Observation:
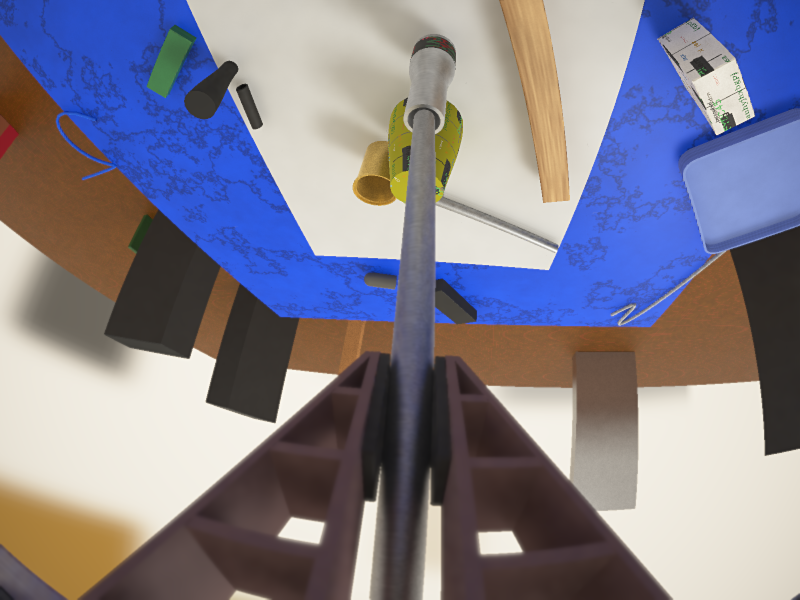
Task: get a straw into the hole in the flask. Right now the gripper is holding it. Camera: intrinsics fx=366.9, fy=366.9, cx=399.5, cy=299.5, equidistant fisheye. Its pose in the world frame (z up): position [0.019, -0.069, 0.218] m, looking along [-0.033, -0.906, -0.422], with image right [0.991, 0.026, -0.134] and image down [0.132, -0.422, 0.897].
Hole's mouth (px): (423, 120)
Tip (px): (424, 118)
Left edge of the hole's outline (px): (407, 118)
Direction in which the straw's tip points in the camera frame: [0.07, -0.80, 0.60]
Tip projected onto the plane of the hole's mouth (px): (424, 114)
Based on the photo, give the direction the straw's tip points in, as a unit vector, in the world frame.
[-0.06, -0.21, -0.98]
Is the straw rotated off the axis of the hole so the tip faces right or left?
Left
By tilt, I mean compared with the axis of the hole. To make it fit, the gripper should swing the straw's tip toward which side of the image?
Right
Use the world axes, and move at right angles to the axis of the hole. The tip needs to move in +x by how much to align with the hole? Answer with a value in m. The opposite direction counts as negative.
-0.0002
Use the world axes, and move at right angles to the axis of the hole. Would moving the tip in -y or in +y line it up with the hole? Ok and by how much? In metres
0.0035 m -y
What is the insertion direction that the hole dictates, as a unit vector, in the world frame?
[0.00, 0.00, -1.00]
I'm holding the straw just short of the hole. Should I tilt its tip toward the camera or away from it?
Toward the camera.
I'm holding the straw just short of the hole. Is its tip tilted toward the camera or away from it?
Away from the camera.
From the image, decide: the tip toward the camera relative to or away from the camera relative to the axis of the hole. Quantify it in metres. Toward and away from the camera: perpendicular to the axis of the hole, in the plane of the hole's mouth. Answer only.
0.0035 m toward
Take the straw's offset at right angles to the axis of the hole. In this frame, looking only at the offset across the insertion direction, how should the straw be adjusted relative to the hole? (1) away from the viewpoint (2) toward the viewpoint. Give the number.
1
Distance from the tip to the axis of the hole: 0.0035 m
